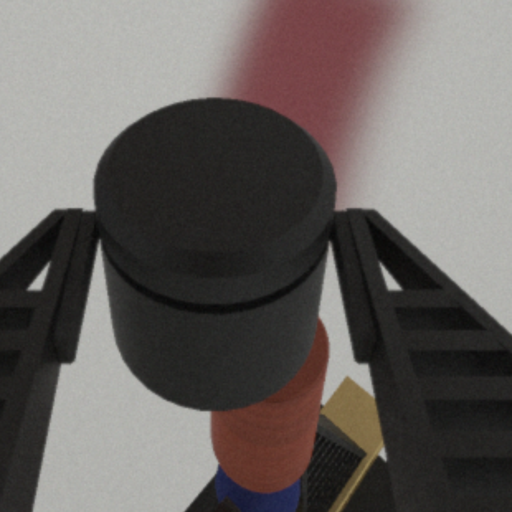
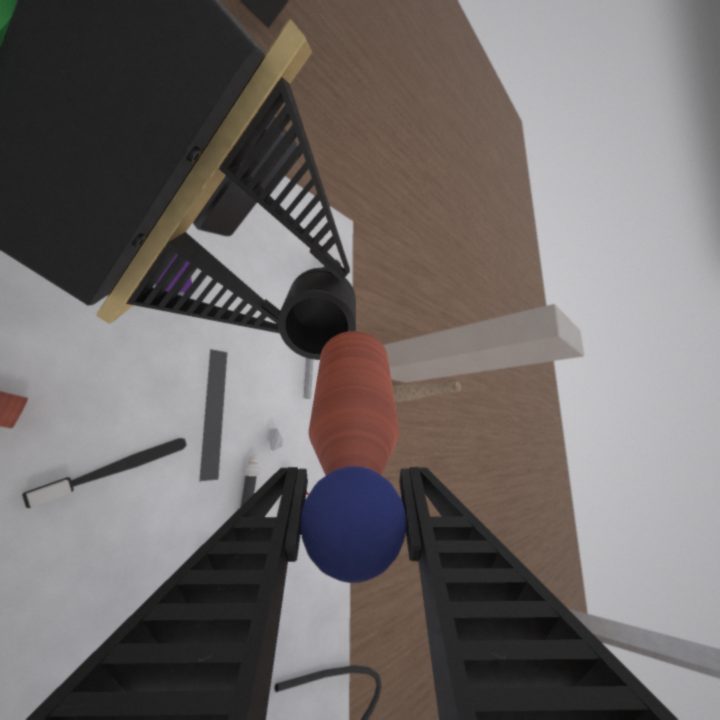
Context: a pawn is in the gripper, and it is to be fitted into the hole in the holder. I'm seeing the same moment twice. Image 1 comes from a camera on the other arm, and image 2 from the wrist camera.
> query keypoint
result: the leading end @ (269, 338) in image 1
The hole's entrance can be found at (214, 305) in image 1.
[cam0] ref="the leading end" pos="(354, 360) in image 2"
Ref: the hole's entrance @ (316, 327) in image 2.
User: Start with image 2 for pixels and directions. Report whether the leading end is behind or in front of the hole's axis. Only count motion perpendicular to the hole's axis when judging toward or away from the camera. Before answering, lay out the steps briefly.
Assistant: Image 2: leading end at (354, 360), hole at (316, 327)
Image 1: leading end at (269, 338), hole at (214, 305)
Let g be the gap along the axis, d the offset away from image 2's camera, and s the offset to the right in image 2
s ≈ 13.8 mm
In image 2 it looks 7.8 mm out along the axis: 0.46 g + 0.88 d - 0.1 s = 7.8
In image 1 it looks 5.4 mm out along the axis: 0.56 g - 0.5 d - 0.66 s = 5.4
Solving: g = 24.0 mm, d = -2.1 mm
Answer: In front
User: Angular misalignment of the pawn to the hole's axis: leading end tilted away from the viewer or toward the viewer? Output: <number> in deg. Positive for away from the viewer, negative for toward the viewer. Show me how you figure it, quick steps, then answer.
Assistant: If it were straight, the pawn would be seen about 32° from end-on
It's seen about 32° from end-on
Its back end leans 32 - 32 = 0°
Answer: 0
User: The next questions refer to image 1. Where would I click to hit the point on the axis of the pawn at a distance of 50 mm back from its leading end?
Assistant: (258, 470)
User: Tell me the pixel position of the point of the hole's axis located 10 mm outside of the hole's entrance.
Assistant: (214, 345)
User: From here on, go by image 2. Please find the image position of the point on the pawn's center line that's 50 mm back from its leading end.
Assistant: (353, 495)
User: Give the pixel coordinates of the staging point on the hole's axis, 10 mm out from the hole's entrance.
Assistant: (314, 340)
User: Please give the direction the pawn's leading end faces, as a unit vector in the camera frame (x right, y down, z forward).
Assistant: [-0.01, -0.53, 0.85]
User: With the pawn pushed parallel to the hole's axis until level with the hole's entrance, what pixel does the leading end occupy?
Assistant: (354, 326)
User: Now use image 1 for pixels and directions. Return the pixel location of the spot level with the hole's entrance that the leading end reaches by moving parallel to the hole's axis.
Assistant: (277, 249)
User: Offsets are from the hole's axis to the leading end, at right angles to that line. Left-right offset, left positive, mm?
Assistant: -9.1 mm
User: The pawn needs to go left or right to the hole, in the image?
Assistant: Left
